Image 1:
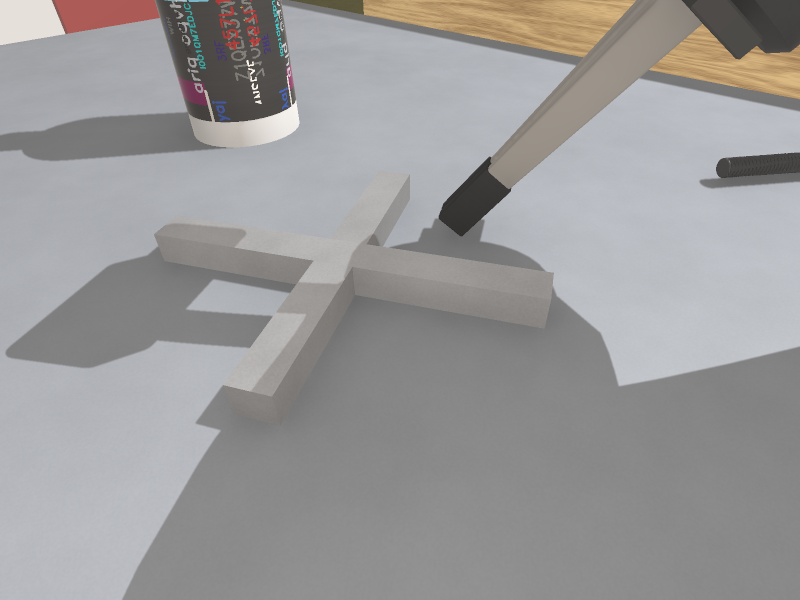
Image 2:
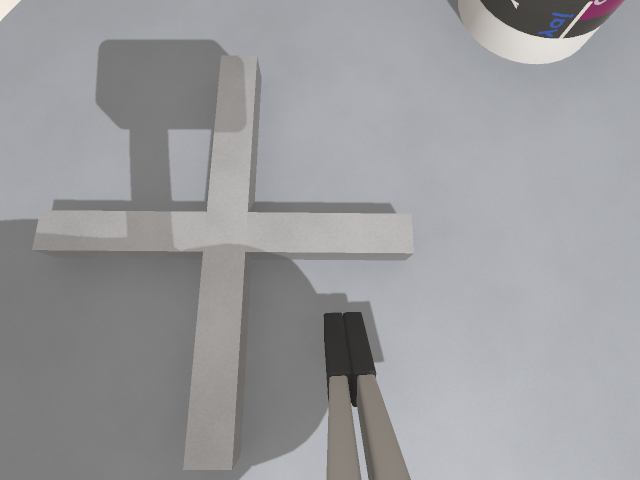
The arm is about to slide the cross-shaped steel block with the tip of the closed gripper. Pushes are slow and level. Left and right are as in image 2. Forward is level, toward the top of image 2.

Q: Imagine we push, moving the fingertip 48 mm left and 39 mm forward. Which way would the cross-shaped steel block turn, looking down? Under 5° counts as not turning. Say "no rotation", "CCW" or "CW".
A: no rotation

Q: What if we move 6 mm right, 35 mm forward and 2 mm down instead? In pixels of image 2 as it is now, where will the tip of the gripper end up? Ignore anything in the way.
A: (355, 234)
